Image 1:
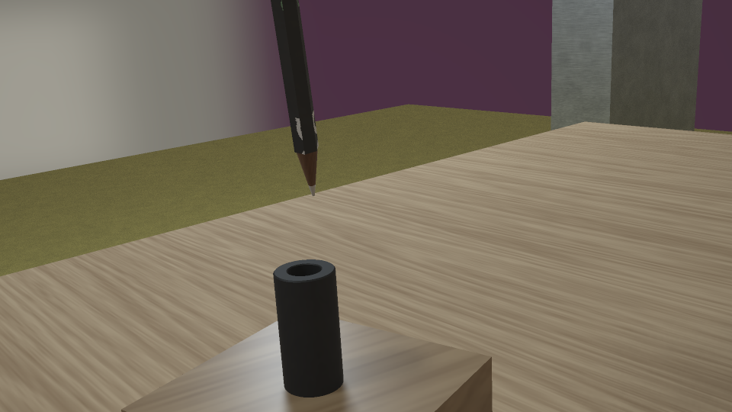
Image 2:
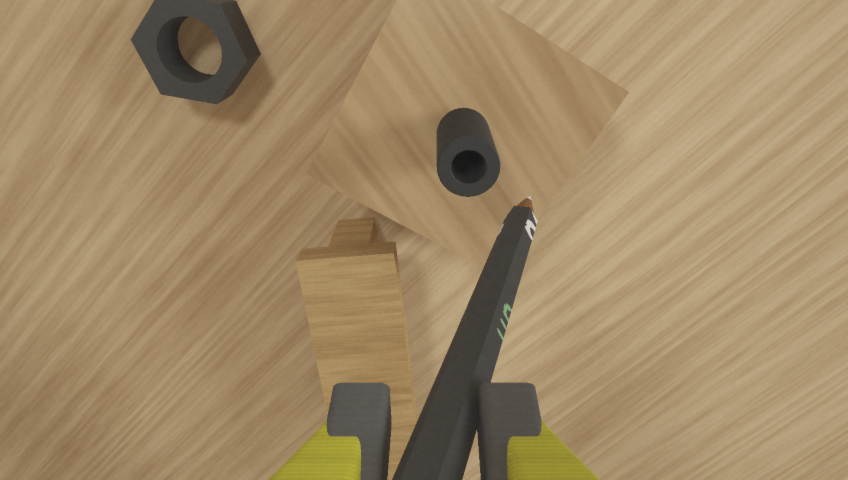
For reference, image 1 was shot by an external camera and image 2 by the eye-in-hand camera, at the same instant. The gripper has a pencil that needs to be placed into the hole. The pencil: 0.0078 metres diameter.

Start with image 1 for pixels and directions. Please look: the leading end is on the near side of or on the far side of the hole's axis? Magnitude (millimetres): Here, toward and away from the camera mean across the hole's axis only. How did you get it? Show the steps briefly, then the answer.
Image 1: leading end at [313, 195], hole at [304, 269]
Image 2: leading end at [529, 197], hole at [468, 167]
Let g be the gap along the axis, d the offset away from image 1's camera, and s the offset to the right in image 1
s ≈ 4.7 mm
In image 1 it looks 22.5 mm out along the axis: 0.94 g + 0.34 d = 22.5
In image 2 it looks 14.4 mm across the axis (right is positive): 1.0 d - 0.01 s = 14.4
Solving: g = 18.7 mm, d = 14.4 mm
Answer: 14.4 mm to the far side

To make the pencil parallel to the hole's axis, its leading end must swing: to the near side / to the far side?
Near side
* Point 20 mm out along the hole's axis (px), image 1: [298, 204]
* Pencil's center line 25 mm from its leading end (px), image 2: [516, 233]
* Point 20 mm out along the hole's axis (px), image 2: [472, 191]
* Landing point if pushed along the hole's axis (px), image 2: [519, 174]
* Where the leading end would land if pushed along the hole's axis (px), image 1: [318, 252]

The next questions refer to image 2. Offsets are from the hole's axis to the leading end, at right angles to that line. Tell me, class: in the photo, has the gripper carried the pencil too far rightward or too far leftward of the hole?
It has carried it too far rightward.

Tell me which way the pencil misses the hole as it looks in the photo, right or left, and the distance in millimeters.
Right, 13.7 millimeters
